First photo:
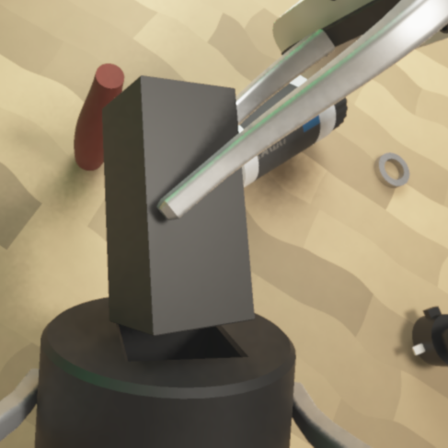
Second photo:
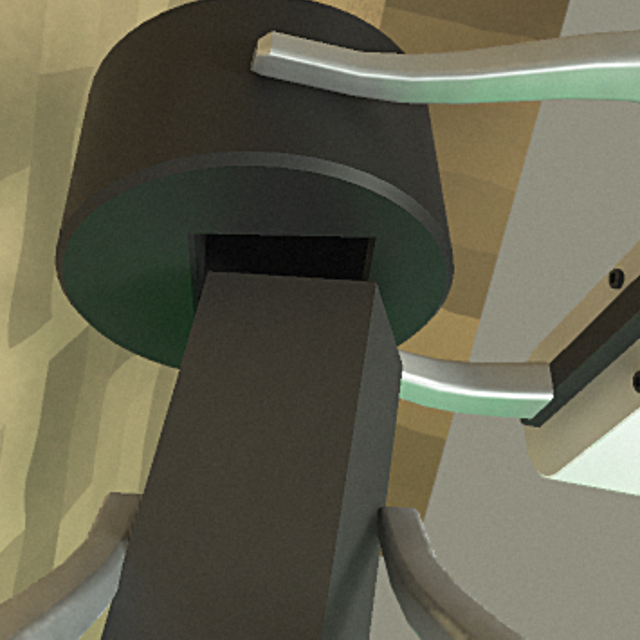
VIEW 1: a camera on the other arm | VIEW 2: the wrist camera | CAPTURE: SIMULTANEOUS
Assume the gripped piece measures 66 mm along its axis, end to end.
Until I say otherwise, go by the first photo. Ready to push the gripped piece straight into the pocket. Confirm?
Not yet. Tilt the gripped piece's rear end 7° right and 10° towards the camera, pivoting on its tip. Roll it 15° clockwise, as seen from its rear end. Move the gripped piece 1 mm left and 6 mm away from the camera. Then guide it straight in.

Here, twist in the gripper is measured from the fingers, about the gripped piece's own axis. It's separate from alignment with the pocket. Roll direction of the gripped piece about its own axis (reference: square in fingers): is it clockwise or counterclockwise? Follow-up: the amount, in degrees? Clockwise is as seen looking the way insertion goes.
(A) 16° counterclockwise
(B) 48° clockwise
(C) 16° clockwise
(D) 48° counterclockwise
A
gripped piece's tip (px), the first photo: (178, 320)
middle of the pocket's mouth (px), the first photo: (175, 334)
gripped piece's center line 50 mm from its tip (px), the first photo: (168, 149)
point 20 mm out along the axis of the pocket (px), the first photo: (179, 268)
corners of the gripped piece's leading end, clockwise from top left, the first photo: (109, 321), (197, 309), (255, 319), (153, 336)
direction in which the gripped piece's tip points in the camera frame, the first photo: [0.06, 0.98, -0.16]
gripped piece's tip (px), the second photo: (309, 318)
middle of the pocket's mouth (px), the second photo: (279, 287)
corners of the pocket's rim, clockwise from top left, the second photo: (193, 236), (369, 240), (354, 331), (199, 328)
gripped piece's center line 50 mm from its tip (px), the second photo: (248, 618)
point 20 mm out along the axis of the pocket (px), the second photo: (279, 386)
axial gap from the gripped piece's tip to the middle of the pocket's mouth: 6 mm
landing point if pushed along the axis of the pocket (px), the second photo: (308, 289)
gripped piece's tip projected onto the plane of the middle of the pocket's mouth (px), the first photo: (177, 342)

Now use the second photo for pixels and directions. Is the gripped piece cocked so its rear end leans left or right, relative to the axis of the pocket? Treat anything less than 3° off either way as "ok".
left

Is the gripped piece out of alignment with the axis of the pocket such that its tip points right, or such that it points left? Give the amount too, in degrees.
right, 12°
